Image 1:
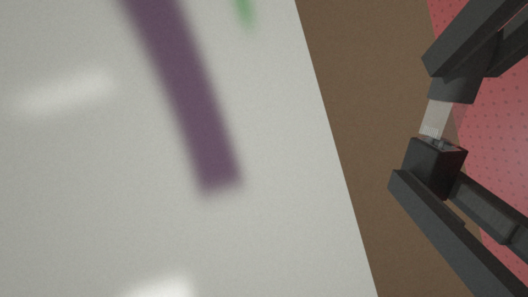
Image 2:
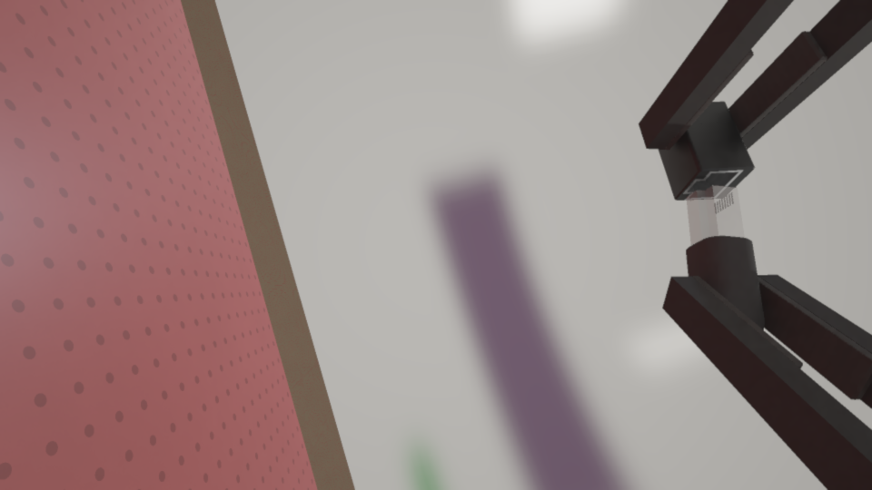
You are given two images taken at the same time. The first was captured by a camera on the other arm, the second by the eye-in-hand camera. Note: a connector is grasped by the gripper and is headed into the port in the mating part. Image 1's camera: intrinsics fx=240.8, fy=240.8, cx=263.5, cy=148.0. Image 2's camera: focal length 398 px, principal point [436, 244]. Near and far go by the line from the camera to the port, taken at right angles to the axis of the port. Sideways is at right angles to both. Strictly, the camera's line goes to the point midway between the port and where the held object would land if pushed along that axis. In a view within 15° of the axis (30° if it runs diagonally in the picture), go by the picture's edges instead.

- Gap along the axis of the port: 1.8 mm
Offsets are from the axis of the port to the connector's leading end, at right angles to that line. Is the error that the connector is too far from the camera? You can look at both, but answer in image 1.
Yes
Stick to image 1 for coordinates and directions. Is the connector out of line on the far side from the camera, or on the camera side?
On the far side from the camera, 1.4 mm.
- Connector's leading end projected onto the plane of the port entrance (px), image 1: [433, 141]
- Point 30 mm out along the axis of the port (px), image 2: [751, 285]
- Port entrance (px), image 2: [712, 185]
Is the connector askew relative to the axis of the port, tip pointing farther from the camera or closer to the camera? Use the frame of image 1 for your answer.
Closer
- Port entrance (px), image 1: [438, 143]
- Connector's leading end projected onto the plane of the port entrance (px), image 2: [708, 190]
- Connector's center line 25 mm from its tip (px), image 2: [721, 280]
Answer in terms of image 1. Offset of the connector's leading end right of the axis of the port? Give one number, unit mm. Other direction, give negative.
-1.7
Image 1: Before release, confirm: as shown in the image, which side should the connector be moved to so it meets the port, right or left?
Right
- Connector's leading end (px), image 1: [435, 137]
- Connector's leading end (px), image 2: [710, 195]
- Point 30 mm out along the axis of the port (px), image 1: [467, 67]
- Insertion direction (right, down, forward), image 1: [-0.03, 0.90, 0.44]
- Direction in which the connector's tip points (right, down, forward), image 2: [0.11, -0.94, 0.32]
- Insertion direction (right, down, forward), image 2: [-0.01, -0.89, 0.45]
